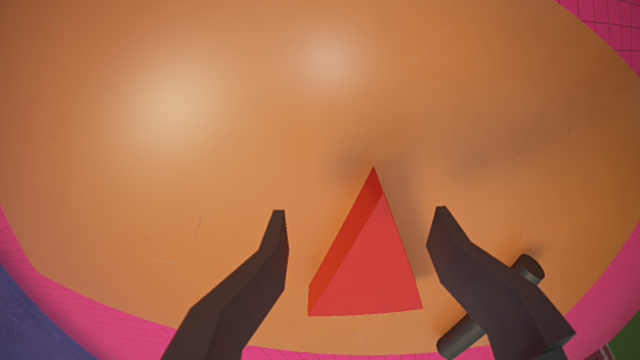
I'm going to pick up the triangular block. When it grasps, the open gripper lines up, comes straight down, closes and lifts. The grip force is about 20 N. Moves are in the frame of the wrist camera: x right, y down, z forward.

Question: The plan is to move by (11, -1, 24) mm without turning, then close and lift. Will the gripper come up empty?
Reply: No.
